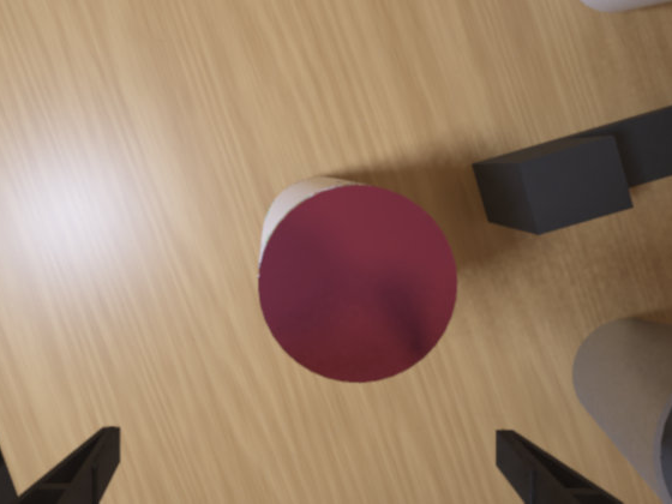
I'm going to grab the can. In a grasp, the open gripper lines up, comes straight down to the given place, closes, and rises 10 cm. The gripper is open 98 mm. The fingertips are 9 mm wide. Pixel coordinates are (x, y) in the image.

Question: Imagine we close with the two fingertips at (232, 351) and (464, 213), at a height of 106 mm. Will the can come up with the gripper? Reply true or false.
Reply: true
